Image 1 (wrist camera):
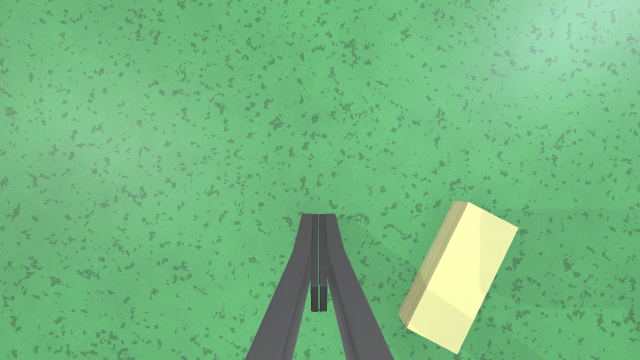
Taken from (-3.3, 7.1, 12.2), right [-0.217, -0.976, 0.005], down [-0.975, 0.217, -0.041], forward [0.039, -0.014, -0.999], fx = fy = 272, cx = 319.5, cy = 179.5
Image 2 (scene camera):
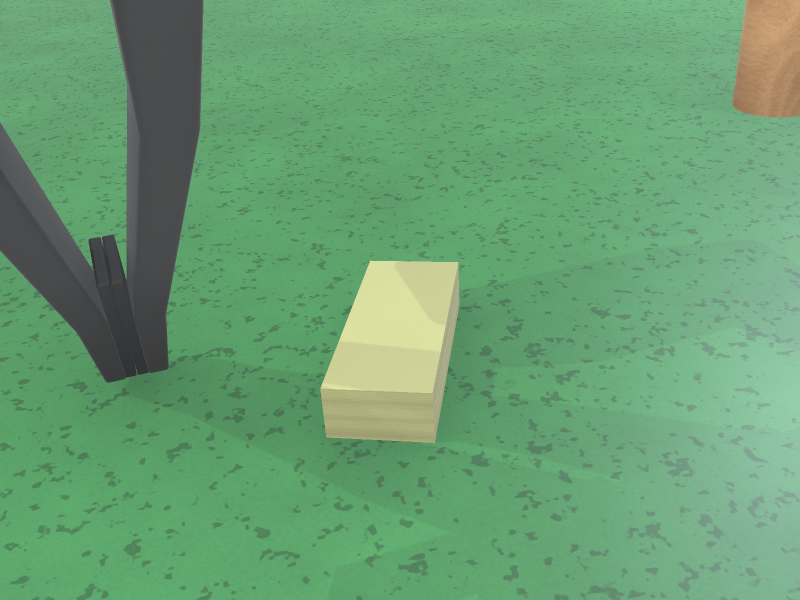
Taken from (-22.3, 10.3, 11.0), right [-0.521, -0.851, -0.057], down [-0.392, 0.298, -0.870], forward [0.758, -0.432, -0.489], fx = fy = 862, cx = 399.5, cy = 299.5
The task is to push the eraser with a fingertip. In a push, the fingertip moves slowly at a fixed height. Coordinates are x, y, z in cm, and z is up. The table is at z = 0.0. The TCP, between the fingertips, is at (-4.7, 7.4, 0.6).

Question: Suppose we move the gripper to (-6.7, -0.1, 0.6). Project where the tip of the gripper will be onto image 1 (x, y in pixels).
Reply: (502, 233)

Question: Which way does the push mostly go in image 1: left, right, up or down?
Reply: right

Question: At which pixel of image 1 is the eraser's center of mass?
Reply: (455, 272)

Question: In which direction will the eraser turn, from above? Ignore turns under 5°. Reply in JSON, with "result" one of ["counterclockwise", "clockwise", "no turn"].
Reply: {"result": "clockwise"}
